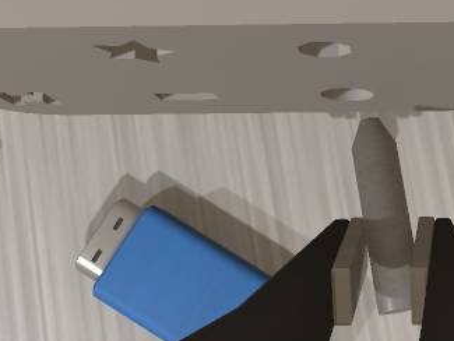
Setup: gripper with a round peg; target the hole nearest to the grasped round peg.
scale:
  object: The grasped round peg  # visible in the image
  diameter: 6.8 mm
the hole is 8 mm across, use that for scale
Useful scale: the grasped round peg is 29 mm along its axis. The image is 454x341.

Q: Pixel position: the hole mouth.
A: (347, 94)
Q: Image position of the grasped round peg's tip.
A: (369, 120)
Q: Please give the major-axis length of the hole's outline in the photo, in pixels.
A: 54
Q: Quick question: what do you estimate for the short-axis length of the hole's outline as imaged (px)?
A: 13
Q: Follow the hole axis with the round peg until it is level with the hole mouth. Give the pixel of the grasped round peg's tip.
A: (369, 99)
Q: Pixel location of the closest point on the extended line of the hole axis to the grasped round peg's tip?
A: (346, 115)
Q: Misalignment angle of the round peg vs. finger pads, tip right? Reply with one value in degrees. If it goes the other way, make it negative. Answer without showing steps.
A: -10.1
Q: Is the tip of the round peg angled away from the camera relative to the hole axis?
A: Yes
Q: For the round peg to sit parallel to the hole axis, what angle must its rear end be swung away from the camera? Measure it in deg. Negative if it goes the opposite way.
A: +3.6
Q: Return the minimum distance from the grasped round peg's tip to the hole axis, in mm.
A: 4.5
